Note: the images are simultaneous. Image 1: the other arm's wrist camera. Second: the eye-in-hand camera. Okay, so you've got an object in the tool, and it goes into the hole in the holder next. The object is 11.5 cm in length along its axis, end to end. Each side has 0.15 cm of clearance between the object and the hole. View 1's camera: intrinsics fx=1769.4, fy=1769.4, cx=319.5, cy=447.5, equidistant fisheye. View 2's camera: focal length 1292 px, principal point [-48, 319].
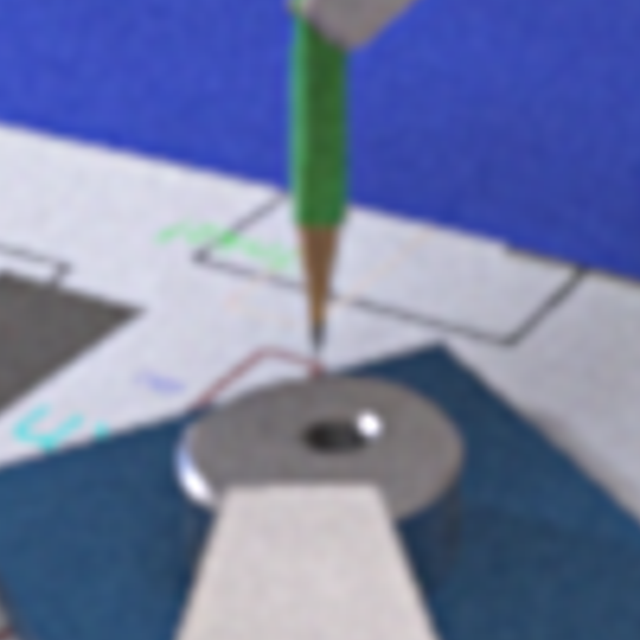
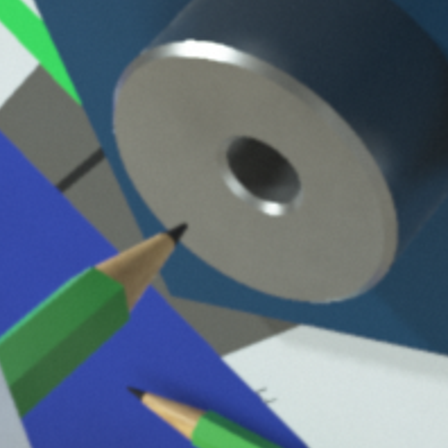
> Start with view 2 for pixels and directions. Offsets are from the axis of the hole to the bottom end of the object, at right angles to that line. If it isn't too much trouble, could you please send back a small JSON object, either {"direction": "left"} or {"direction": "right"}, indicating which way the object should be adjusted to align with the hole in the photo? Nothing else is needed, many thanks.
{"direction": "right"}

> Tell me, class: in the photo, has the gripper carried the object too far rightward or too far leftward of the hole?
It has carried it too far leftward.

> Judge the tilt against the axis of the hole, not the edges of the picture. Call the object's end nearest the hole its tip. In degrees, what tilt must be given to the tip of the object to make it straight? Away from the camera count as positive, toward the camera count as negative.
-18°

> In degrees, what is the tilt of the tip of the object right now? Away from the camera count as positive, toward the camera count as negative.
+18°

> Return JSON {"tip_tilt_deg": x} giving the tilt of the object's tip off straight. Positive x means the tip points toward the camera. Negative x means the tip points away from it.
{"tip_tilt_deg": -18}
